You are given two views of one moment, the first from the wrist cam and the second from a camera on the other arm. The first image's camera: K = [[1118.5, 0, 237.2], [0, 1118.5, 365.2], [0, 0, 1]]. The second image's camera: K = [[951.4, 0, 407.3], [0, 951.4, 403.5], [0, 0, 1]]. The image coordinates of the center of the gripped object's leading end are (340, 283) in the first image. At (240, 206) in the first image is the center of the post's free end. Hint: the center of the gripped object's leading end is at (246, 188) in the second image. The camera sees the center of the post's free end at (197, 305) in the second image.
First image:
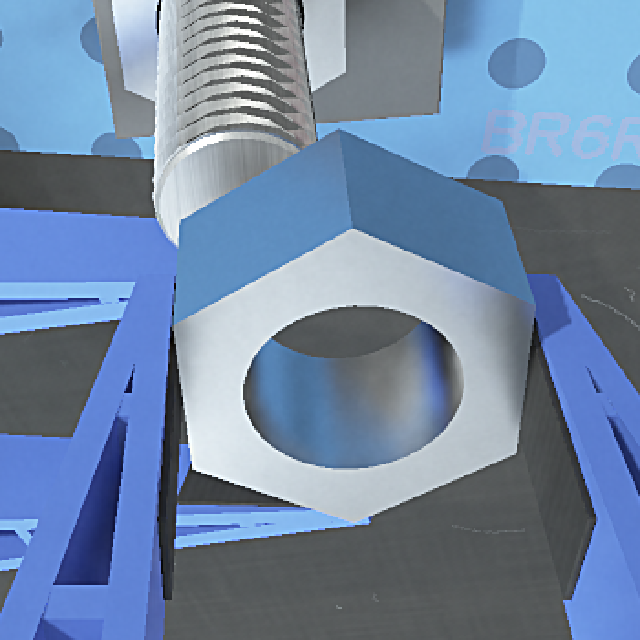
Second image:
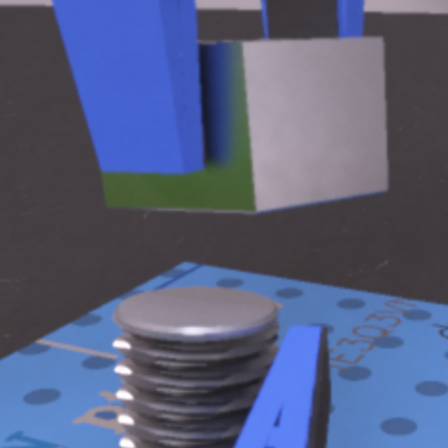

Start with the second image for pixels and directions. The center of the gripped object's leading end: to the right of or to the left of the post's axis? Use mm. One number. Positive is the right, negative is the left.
7
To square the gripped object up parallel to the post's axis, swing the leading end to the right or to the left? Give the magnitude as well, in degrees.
4° left
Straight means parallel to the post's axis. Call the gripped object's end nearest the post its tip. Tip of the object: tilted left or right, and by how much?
Right by 4°
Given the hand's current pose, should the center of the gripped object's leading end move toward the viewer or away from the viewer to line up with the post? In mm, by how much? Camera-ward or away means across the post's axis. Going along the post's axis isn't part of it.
10 mm toward
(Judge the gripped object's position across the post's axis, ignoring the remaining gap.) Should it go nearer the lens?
Yes
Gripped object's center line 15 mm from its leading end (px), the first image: (349, 361)
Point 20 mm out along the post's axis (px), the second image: (193, 162)
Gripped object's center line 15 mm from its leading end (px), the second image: (237, 81)
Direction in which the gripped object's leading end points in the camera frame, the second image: [0.03, 0.93, 0.37]
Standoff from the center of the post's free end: 15 mm
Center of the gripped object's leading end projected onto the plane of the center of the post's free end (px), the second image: (247, 288)
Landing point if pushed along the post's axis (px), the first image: (329, 210)
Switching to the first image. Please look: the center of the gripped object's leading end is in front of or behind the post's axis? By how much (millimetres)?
2 mm behind
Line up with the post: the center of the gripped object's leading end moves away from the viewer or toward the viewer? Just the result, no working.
Toward
